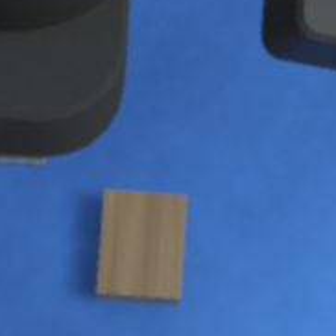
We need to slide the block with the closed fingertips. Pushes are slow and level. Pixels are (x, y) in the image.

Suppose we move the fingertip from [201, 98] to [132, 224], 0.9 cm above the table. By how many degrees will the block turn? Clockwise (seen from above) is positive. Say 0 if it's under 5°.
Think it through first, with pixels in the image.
In the image, it goes mostly down.
The center of mass is at [141, 248].
The push's line passes left of the center of mass.
Pushing down, left of the center of mass, turns it counterclockwise.
Answer: -8
